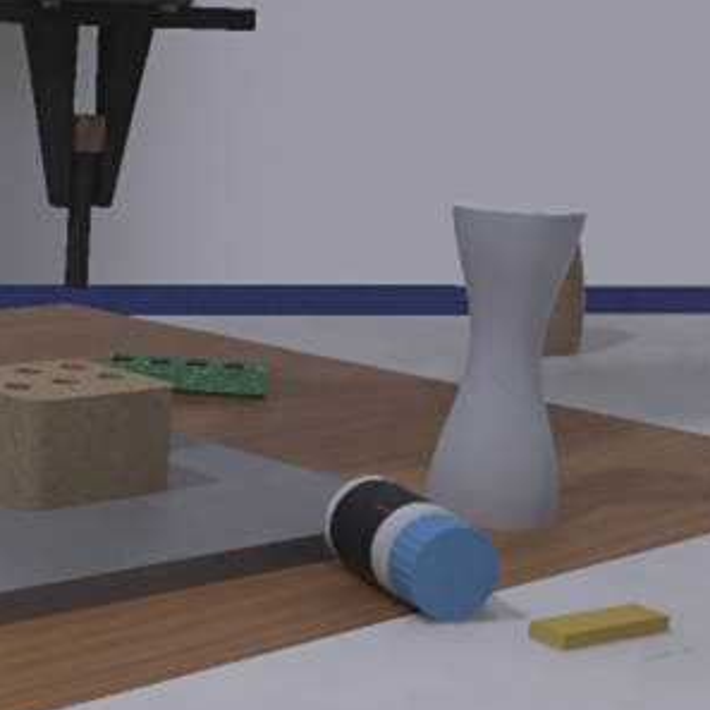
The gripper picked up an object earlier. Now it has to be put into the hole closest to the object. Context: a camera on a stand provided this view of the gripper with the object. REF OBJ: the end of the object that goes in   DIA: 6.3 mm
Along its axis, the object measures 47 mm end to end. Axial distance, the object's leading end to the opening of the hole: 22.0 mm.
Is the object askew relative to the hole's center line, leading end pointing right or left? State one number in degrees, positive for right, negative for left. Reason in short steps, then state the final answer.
Leading end at [75, 287]
30 mm back along its center line: [81, 177]
If it were straight, that would be at [81, 177]
The difference has a component of 0.1 px left
At about 3.71 px/mm, that's 0.1 / 3.71 = 0.0 mm
Its back end leans asin(0.0 / 30) = 0° that way
Answer: 0
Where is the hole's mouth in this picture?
[74, 366]
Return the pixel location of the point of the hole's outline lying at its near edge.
[73, 369]
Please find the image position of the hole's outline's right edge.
[87, 367]
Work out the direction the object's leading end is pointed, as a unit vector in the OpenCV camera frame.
[-0.04, 0.98, 0.21]
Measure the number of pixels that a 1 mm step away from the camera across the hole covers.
0.7
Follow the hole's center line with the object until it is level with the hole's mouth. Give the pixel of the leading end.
[72, 366]
